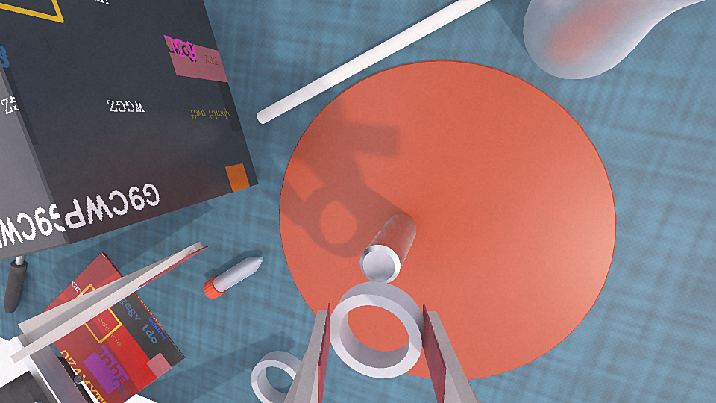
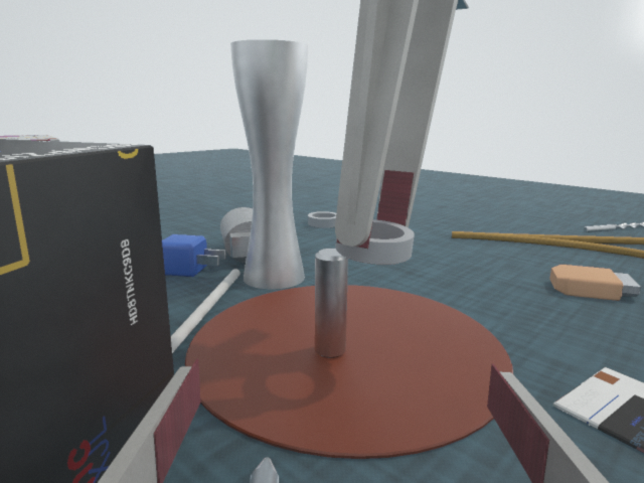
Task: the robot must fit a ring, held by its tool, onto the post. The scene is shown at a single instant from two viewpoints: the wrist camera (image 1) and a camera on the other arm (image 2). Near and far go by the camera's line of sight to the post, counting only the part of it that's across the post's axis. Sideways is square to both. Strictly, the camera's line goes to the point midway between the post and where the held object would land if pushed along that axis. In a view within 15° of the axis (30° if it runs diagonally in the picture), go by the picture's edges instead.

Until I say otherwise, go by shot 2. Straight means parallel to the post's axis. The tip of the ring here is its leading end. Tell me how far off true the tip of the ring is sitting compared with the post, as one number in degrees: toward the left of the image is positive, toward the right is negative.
3°

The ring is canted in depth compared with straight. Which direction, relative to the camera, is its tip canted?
Away from the camera

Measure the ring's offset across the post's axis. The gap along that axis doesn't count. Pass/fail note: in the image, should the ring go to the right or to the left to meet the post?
To the left

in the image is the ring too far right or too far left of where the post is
too far right

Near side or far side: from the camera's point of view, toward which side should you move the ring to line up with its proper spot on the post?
Far side

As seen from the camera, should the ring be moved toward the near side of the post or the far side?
far
